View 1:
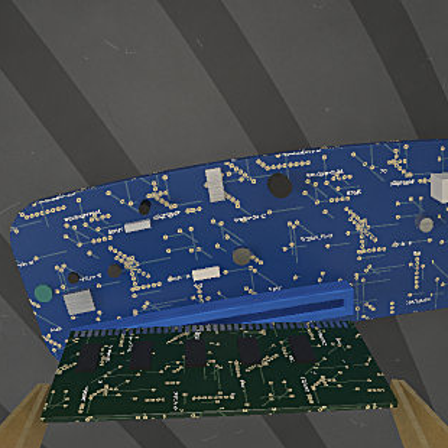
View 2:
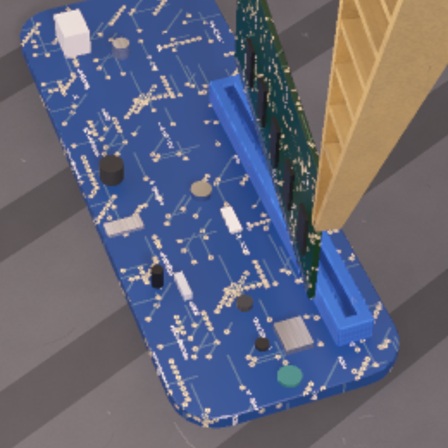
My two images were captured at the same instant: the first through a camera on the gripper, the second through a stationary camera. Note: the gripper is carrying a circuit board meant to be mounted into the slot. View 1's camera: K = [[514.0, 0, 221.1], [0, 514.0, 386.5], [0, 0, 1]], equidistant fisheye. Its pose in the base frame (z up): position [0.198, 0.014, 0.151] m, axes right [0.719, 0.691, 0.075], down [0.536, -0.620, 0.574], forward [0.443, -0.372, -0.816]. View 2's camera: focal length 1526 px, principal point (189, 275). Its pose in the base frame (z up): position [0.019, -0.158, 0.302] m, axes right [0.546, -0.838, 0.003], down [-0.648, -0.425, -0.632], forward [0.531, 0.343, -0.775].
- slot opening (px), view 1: (211, 325)
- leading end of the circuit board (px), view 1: (213, 326)
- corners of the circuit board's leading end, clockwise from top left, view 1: (77, 330), (345, 320), (345, 325), (78, 335)
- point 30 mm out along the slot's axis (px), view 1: (218, 380)
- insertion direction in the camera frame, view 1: [-0.08, -0.57, 0.82]
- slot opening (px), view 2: (286, 191)
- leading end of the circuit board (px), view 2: (272, 171)
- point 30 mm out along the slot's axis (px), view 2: (293, 108)
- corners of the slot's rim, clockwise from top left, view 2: (225, 87), (234, 85), (356, 310), (345, 313)
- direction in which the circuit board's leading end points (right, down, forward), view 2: [-0.01, 0.63, 0.78]
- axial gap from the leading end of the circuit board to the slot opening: 8.7 mm
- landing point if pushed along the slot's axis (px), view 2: (270, 194)
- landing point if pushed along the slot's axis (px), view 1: (211, 313)
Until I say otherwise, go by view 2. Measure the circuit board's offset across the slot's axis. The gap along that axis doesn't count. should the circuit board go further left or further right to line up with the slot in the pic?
further right
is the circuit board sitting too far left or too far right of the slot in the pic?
too far left
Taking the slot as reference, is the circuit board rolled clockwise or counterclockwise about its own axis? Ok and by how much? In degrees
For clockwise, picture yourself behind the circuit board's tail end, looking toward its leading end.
9° clockwise
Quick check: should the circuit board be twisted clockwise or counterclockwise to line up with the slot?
counterclockwise
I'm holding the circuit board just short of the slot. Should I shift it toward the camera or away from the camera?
I should shift it away from the camera.
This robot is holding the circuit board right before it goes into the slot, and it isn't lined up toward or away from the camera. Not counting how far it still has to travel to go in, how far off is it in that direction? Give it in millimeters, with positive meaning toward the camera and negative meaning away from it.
+1.2 mm
